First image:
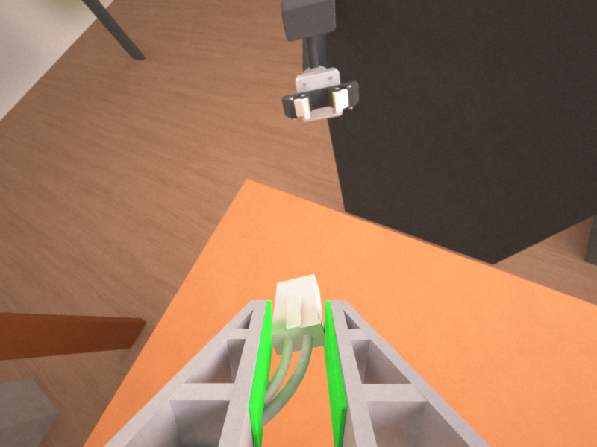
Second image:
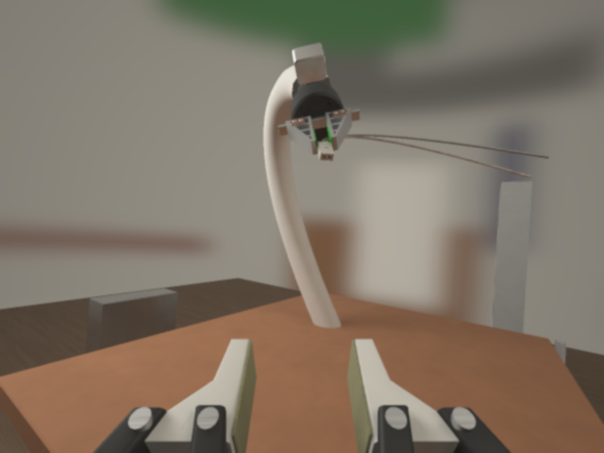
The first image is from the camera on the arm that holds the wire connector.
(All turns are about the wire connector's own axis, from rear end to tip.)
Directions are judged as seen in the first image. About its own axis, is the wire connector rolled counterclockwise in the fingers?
Yes
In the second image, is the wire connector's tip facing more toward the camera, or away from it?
Toward
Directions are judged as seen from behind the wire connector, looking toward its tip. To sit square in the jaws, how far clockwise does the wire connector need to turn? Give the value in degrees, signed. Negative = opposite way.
17
